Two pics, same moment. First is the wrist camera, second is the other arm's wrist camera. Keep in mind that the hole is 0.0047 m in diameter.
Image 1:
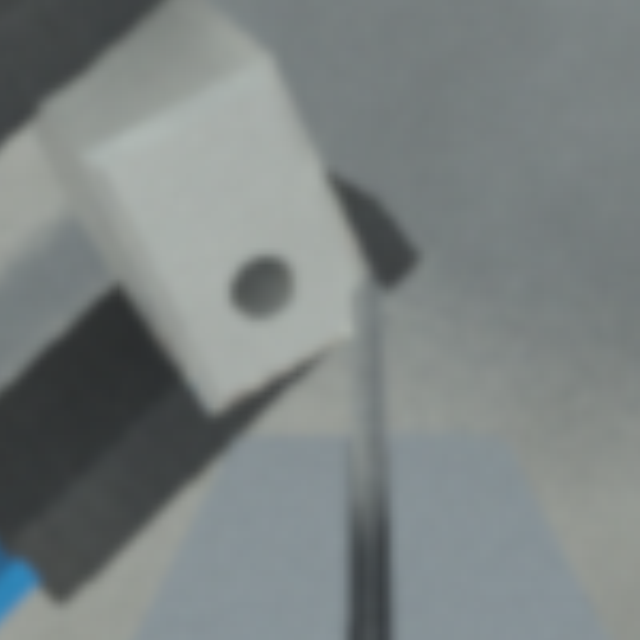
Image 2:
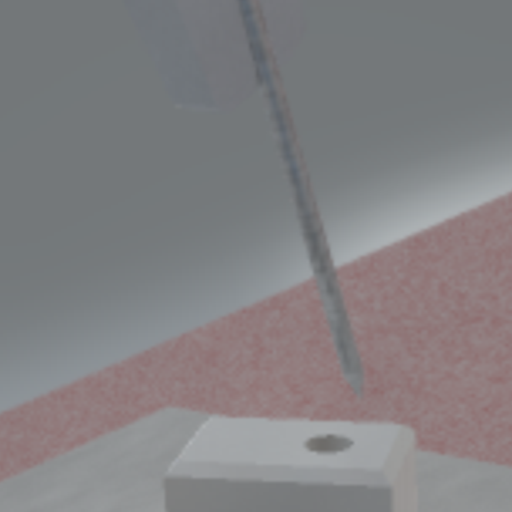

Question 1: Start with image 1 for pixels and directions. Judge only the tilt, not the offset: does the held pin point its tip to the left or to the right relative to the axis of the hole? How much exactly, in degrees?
Right, 20°
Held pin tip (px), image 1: (368, 277)
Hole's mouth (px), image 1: (262, 288)
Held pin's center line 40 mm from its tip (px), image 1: (370, 562)
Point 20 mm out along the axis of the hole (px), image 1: (362, 406)
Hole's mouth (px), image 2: (328, 443)
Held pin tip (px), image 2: (360, 397)
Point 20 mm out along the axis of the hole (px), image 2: (321, 240)
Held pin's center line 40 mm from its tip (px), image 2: (253, 25)
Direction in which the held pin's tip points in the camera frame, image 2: [0.24, 0.76, 0.60]
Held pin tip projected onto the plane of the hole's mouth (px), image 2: (361, 420)
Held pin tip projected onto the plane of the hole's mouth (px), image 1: (356, 264)

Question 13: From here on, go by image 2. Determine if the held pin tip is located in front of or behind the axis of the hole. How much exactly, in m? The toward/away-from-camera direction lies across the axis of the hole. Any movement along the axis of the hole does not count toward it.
Behind, 0.006 m

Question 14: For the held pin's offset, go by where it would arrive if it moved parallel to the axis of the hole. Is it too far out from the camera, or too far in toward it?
Too far out from the camera, 6 mm.
